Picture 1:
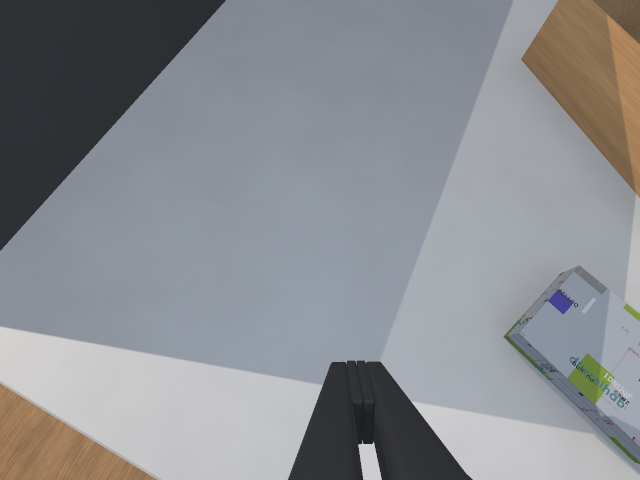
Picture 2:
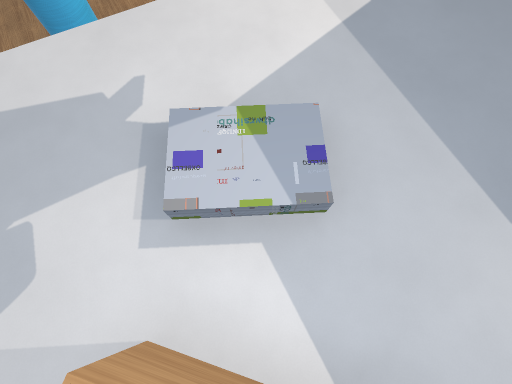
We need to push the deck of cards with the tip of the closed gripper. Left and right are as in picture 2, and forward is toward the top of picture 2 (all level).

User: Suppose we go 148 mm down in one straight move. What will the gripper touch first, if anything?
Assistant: The table
